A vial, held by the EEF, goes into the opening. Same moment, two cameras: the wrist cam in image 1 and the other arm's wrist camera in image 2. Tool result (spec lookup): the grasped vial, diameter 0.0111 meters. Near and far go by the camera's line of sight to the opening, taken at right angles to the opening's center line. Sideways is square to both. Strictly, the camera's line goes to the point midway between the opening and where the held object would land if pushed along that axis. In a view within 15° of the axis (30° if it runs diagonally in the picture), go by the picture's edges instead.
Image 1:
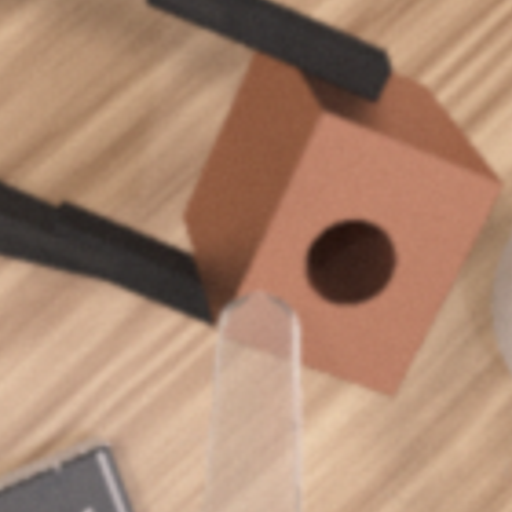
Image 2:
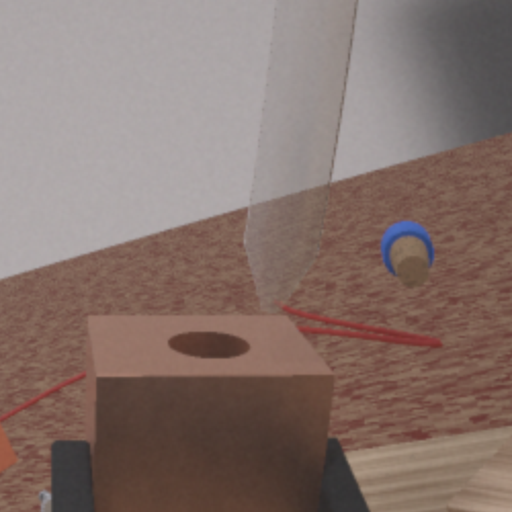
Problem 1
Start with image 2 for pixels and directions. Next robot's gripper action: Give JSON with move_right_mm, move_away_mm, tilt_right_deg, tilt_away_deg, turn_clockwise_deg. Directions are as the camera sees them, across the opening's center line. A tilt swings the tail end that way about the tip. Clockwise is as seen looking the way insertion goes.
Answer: {"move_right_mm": -9.3, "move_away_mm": 12.0, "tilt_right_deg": -5, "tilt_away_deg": 8, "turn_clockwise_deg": 0}
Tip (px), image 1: (259,300)
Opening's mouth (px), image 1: (350,263)
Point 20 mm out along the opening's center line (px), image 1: (380,323)
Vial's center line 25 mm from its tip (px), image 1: (257,383)
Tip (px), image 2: (270,309)
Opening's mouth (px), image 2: (209,344)
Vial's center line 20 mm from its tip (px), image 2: (291,182)
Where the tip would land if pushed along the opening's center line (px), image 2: (265,373)
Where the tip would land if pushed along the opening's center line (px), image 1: (248,269)
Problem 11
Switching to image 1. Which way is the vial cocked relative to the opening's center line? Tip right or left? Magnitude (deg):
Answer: Right, 8 deg
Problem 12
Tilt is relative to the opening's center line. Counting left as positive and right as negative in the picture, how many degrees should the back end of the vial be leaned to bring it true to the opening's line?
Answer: -8°
